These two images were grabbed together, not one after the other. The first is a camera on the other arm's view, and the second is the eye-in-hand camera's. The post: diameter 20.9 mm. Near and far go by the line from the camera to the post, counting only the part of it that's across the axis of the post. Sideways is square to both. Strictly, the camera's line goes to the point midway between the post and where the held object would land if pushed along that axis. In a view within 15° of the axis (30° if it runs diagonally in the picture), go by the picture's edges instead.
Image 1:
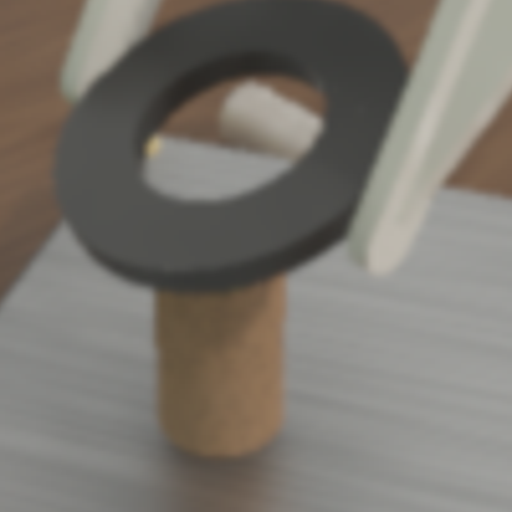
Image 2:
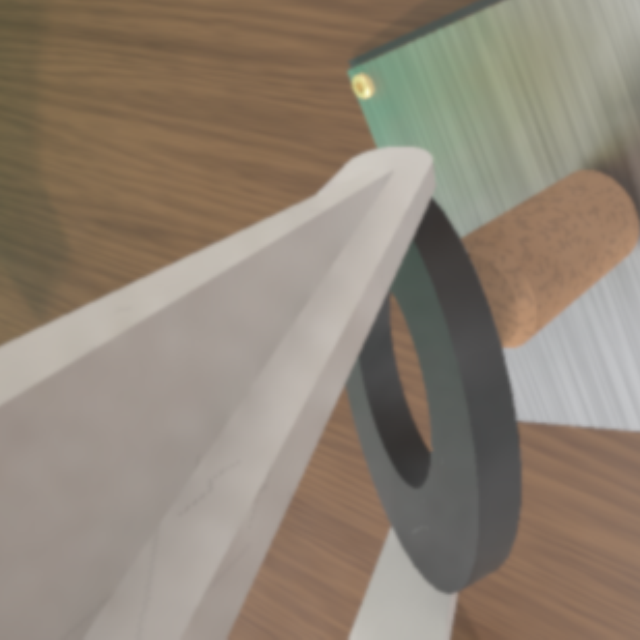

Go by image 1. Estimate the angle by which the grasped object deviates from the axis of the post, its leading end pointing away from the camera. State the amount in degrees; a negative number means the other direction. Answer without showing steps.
12

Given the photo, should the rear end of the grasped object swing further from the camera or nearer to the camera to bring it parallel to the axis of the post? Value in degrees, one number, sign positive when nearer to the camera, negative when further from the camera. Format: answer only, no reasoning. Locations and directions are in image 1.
-12

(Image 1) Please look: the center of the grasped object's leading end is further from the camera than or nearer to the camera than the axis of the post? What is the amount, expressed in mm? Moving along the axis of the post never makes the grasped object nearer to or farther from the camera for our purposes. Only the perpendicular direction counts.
Further, 3 mm

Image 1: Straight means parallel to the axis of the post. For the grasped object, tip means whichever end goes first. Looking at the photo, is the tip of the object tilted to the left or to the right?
To the right.

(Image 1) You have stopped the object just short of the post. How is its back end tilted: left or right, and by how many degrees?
Left, 17°
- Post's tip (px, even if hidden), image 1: (218, 243)
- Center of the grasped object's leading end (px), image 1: (239, 148)
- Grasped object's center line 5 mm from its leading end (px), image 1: (229, 126)
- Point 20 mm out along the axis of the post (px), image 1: (217, 133)
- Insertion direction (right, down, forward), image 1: [0.07, 0.87, 0.48]
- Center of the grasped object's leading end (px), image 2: (426, 364)
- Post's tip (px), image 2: (480, 298)
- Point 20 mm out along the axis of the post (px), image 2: (383, 367)
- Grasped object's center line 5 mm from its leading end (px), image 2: (392, 376)
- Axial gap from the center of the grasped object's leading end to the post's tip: 16 mm
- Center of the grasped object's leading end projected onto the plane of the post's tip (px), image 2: (498, 309)
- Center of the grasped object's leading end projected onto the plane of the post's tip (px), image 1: (239, 233)
